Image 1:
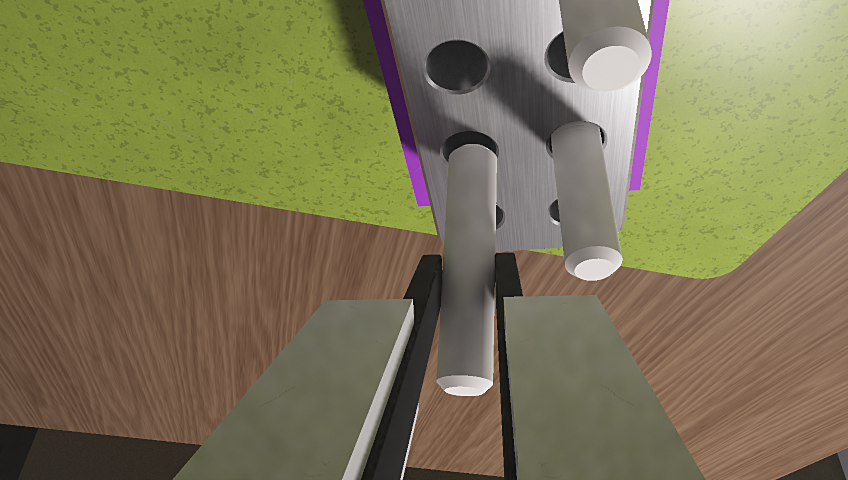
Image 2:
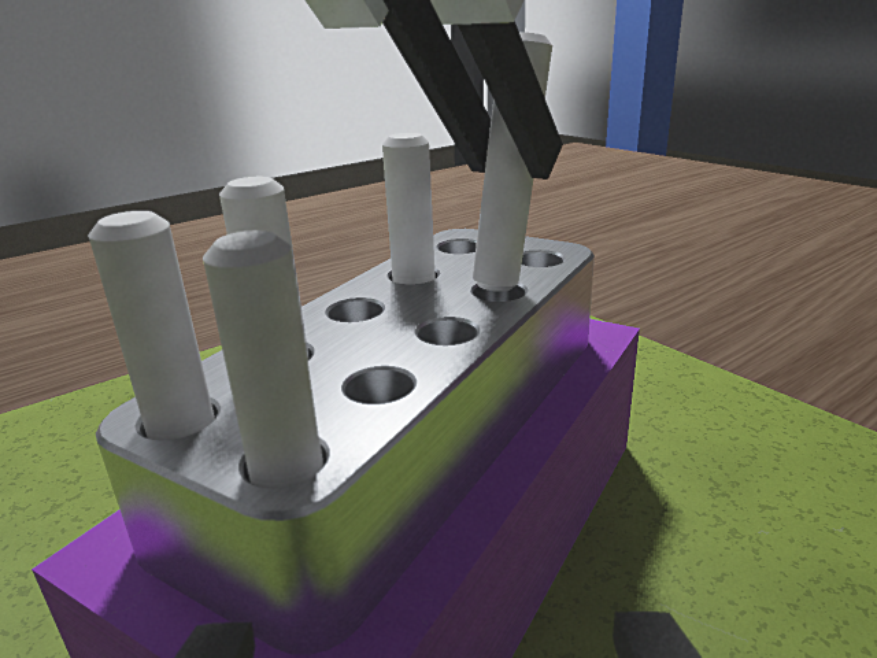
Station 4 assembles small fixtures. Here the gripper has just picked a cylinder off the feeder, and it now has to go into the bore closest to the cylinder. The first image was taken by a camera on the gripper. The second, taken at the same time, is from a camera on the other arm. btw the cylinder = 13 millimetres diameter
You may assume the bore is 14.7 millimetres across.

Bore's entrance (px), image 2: [499, 290]
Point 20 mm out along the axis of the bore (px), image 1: [469, 209]
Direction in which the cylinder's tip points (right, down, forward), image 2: [-0.10, 0.94, 0.33]
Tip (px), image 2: [494, 287]
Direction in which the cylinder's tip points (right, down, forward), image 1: [0.06, -0.90, 0.44]
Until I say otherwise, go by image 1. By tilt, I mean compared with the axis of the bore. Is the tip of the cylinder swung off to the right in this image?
Yes.
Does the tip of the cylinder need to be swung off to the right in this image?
No.
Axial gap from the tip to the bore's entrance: 0.001 m
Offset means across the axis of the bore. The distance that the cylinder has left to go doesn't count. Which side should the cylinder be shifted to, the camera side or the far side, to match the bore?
The far side, 1 mm.
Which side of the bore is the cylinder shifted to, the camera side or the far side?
The camera side, 1 mm.
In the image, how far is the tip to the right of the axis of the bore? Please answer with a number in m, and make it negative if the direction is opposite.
0.001
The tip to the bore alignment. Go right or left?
Left
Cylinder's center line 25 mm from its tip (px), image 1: [470, 235]
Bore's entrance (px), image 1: [469, 152]
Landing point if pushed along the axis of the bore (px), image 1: [473, 150]
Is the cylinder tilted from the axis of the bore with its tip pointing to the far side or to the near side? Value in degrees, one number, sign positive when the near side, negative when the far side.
10.3
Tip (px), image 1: [473, 153]
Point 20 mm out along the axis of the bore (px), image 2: [499, 220]
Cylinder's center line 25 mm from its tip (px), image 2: [506, 196]
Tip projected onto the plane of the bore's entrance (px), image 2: [494, 290]
